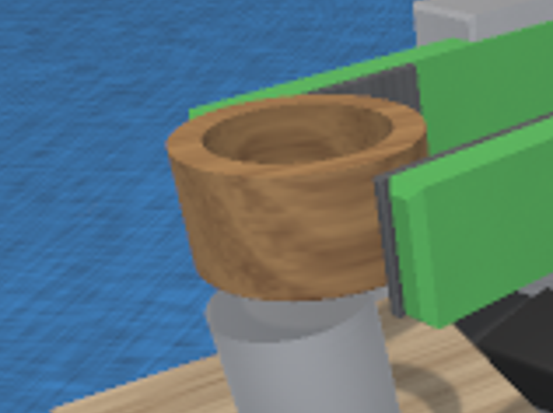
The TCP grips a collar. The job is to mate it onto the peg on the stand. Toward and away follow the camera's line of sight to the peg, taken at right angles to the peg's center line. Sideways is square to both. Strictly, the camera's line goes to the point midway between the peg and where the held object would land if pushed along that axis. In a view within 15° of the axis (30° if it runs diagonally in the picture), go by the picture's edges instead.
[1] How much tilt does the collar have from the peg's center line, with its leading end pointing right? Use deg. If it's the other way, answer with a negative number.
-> -4

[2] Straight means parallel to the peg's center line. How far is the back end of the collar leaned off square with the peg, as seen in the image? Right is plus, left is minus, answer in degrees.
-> 4°

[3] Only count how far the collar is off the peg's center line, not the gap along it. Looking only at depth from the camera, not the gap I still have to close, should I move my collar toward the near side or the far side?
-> Toward the far side.

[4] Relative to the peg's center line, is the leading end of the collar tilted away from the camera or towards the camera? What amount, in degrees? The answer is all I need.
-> 3° towards

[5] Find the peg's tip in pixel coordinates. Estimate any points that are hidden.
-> (289, 297)

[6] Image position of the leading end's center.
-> (319, 249)

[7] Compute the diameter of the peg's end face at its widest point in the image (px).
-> 169

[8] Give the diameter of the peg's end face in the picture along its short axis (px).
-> 79

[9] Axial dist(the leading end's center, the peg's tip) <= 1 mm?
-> no

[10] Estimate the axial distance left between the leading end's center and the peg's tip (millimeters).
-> 8.2

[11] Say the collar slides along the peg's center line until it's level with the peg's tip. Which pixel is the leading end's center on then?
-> (331, 297)
